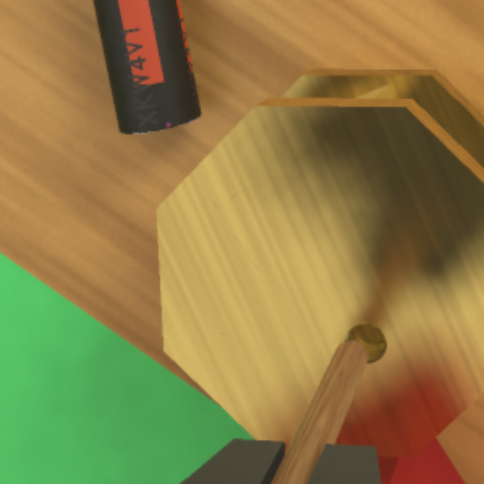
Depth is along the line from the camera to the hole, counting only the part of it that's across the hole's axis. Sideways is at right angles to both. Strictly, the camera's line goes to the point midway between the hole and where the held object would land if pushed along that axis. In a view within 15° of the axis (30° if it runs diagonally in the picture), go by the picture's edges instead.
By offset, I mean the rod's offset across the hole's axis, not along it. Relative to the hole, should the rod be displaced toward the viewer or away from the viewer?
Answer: Toward the viewer
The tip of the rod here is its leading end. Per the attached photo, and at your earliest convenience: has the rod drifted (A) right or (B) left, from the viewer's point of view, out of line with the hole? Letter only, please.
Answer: B
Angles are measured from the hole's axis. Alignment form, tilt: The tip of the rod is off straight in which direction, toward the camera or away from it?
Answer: The tip is off straight by 4° away from the camera.
